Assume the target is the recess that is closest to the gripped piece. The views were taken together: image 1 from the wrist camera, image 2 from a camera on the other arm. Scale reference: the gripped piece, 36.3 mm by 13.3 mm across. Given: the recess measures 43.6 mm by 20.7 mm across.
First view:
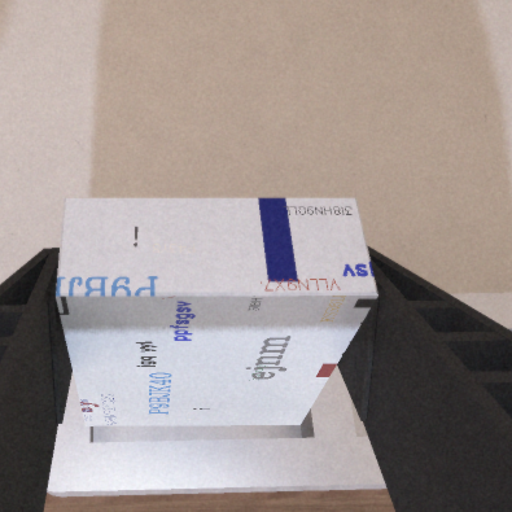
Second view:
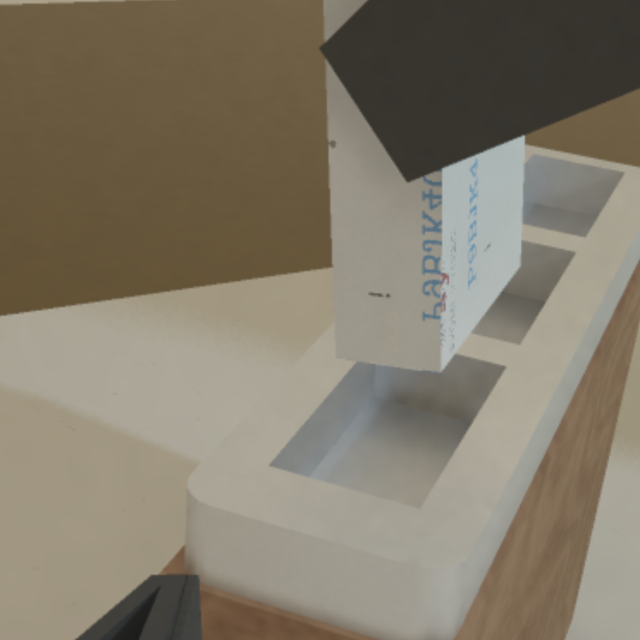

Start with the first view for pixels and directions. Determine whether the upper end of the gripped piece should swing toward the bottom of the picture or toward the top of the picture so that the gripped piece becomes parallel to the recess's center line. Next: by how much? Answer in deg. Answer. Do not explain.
7° down
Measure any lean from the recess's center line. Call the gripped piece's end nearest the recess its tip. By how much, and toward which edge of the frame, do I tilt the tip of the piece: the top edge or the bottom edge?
7° toward the top edge
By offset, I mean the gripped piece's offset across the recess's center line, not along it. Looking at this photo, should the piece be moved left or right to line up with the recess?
It should be moved right.
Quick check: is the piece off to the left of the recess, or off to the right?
It's off to the left.
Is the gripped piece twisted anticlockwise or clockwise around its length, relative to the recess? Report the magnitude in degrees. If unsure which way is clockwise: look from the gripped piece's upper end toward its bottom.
1° clockwise
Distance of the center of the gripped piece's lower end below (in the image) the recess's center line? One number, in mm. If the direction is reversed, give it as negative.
4
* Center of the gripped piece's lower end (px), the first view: (191, 386)
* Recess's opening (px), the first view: (199, 385)
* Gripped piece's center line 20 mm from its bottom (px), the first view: (198, 341)
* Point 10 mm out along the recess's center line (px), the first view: (203, 373)
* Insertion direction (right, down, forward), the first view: [-0.02, 0.50, 0.87]
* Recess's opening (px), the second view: (397, 411)
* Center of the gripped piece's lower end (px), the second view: (434, 310)
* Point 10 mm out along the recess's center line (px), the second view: (405, 348)
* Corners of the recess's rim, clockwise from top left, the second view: (379, 334), (507, 366), (420, 508), (268, 465)
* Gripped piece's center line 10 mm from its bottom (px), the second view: (435, 238)
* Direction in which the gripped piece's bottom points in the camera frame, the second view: [0.03, 0.89, 0.46]
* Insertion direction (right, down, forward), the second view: [-0.09, 0.86, 0.50]
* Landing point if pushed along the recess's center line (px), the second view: (418, 428)
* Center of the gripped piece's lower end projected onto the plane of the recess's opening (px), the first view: (185, 406)
